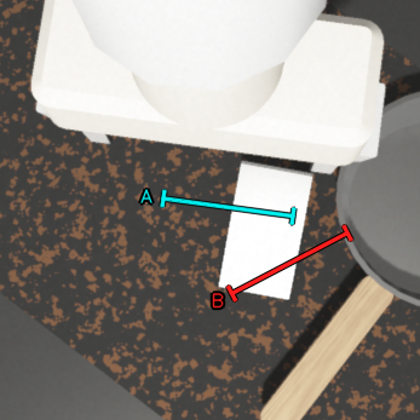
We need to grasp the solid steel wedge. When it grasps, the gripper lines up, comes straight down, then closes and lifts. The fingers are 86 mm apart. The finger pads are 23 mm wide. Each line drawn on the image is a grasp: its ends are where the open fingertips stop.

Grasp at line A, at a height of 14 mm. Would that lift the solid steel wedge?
No
